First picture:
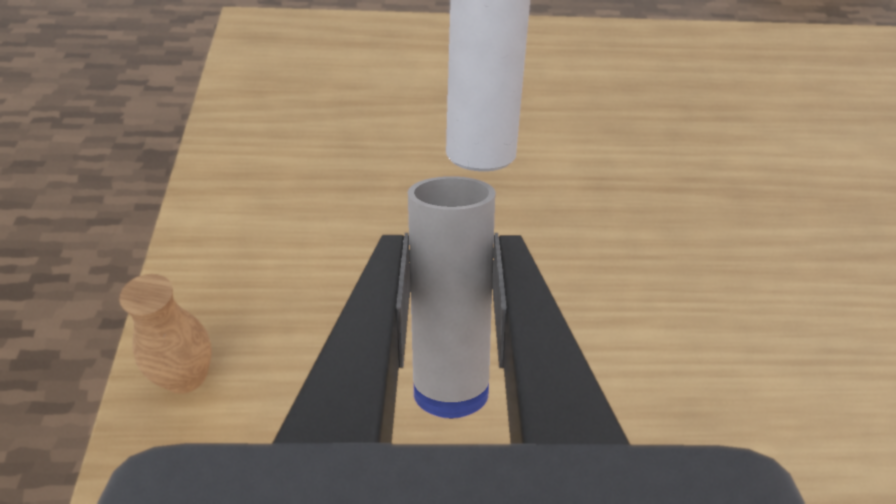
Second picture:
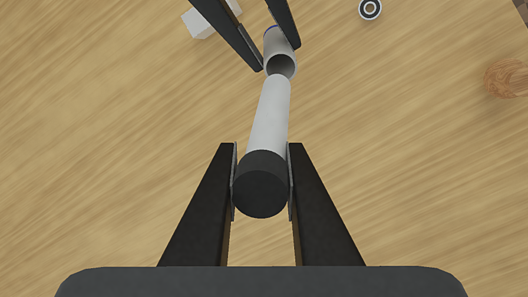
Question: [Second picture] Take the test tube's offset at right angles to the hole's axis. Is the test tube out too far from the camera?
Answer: Yes

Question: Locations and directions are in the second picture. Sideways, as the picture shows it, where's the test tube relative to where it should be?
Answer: Too far left

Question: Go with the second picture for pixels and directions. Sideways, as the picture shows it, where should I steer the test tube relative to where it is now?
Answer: Further right

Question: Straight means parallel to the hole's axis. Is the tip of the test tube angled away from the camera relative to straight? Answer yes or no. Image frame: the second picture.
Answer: yes

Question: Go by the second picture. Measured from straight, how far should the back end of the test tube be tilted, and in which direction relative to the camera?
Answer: 5°, away from the camera

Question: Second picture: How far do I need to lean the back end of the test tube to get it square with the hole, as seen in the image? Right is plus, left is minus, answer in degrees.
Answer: 4°

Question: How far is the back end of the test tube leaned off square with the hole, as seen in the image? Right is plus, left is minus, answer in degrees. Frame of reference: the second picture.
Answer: -4°

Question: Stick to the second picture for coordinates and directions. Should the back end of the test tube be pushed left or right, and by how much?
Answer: Right, 4°
